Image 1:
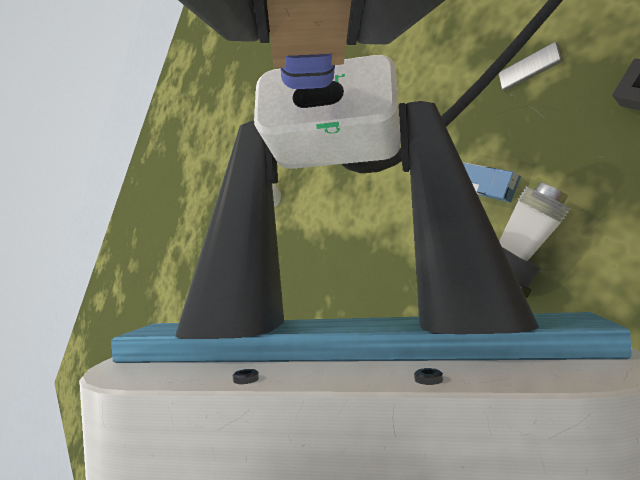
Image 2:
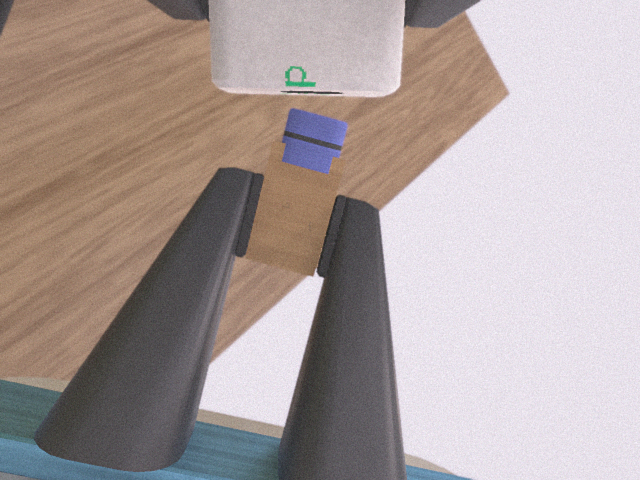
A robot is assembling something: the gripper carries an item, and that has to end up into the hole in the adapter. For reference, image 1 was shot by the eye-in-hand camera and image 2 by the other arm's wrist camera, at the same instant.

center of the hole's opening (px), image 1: (317, 94)
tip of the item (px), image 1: (307, 77)
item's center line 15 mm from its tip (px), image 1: (308, 17)
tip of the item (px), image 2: (319, 115)
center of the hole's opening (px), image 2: (312, 92)
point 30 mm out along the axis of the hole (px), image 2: (309, 267)
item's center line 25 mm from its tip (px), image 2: (283, 254)
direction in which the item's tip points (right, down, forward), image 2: [0.26, -0.94, -0.21]
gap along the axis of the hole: 4 mm
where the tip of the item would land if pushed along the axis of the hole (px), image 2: (319, 93)
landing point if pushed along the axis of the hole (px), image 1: (311, 88)
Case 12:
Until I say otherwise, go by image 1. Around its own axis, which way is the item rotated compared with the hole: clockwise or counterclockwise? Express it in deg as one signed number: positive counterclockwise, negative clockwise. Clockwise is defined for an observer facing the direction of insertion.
5
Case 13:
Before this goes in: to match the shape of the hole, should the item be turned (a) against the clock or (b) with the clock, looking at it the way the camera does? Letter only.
b
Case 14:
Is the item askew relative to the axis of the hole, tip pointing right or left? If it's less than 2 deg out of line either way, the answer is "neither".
left
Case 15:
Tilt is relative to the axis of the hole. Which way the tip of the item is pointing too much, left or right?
It points too much to the left.
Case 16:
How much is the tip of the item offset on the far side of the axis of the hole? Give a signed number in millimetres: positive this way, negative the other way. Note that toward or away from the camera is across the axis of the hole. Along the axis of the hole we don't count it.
2
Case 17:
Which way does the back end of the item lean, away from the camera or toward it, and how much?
Toward the camera, 5 degrees.
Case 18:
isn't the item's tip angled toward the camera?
no
